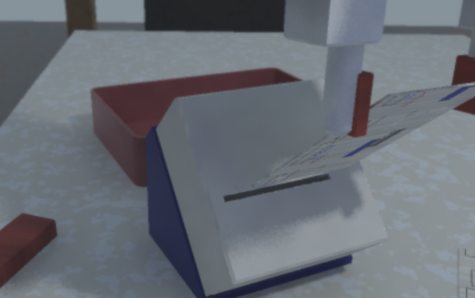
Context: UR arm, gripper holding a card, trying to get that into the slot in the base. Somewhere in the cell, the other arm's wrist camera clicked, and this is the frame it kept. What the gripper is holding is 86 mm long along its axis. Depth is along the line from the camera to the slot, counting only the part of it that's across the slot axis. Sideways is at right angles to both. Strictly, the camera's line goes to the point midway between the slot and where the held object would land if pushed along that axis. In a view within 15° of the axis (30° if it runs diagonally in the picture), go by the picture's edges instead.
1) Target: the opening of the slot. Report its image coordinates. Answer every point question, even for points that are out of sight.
(279, 187)
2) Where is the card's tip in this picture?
(301, 176)
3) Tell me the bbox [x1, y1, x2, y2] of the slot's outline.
[223, 173, 330, 201]
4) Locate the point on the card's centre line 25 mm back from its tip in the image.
(334, 156)
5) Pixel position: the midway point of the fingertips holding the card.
(410, 120)
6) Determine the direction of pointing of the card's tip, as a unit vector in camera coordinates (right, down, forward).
[-0.40, 0.29, 0.87]
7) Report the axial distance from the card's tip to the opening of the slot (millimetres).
4
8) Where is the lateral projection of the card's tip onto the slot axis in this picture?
(283, 183)
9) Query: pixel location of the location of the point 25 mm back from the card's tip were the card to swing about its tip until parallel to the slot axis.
(330, 155)
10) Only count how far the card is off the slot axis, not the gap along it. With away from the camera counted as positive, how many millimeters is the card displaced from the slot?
10 mm
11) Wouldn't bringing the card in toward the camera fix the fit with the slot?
Yes
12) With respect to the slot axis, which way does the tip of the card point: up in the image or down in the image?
Up
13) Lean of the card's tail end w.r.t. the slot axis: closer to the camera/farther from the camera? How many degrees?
4° farther
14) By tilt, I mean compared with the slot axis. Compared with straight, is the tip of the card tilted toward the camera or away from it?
The tip is tilted 4° toward the camera.
